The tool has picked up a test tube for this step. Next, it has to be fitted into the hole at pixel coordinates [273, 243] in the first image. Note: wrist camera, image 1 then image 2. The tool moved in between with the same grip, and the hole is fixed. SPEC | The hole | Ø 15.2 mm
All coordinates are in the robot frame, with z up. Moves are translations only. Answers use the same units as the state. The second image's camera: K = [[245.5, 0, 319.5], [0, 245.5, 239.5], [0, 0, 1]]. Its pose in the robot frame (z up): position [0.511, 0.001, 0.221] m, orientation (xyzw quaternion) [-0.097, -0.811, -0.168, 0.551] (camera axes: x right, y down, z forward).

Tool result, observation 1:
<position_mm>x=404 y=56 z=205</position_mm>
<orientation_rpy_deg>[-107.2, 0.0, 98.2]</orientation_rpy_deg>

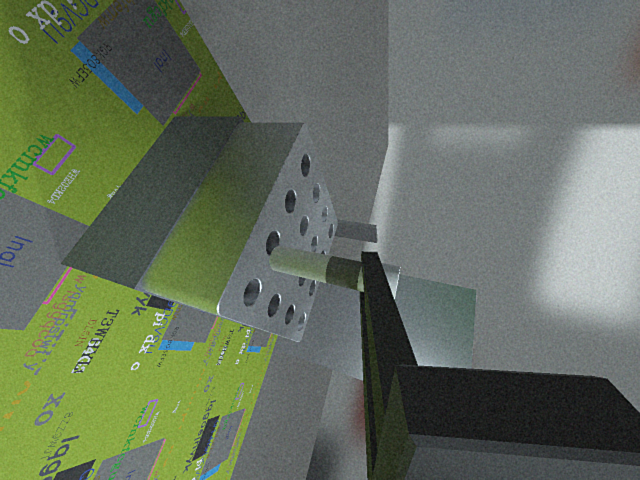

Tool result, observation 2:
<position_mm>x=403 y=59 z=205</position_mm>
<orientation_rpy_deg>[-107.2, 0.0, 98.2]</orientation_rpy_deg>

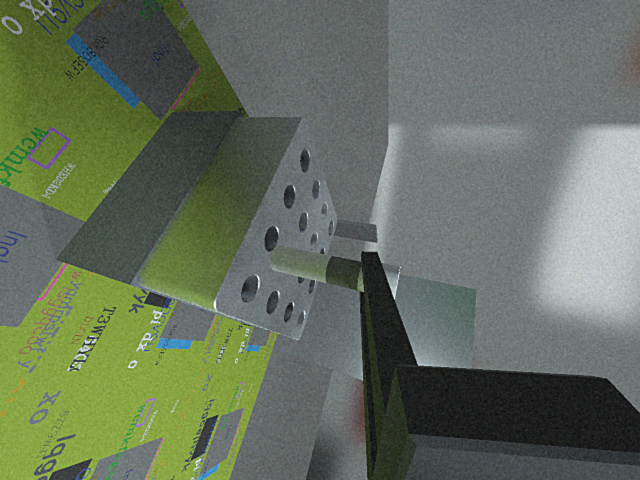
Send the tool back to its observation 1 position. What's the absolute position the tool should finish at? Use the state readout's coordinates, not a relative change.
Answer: x=404 y=56 z=205

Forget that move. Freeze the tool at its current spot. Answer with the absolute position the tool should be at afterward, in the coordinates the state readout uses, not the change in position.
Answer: x=403 y=59 z=205
